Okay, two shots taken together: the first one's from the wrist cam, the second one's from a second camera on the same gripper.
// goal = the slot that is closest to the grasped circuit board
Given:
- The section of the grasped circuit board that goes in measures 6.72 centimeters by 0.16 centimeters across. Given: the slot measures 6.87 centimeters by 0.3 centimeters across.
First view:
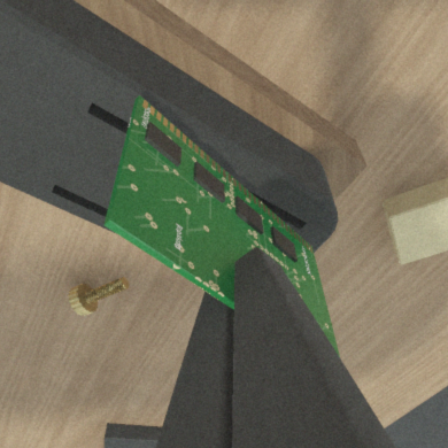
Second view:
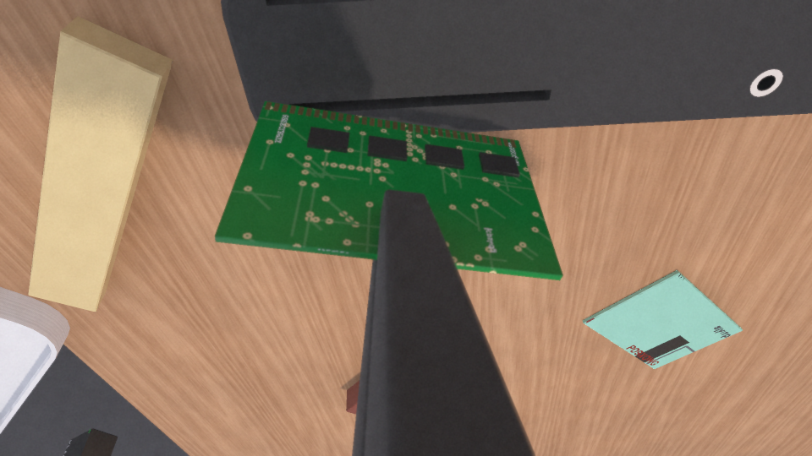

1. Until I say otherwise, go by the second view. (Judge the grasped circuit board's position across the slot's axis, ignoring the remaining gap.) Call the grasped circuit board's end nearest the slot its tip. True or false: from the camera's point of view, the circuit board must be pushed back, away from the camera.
False
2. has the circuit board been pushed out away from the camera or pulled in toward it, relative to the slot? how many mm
pushed out away from the camera, 3.3 mm
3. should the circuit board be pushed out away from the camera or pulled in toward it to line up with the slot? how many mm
pulled in toward the camera, 3.3 mm
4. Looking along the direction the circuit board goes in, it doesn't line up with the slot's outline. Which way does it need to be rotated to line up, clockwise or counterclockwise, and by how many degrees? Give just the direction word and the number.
counterclockwise 12.8
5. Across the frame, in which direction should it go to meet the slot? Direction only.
right
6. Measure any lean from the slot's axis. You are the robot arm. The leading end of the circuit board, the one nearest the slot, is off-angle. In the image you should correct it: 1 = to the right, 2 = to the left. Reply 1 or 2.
2
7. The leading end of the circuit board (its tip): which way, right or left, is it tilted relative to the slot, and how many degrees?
Right, 1.6°
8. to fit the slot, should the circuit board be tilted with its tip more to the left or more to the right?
left
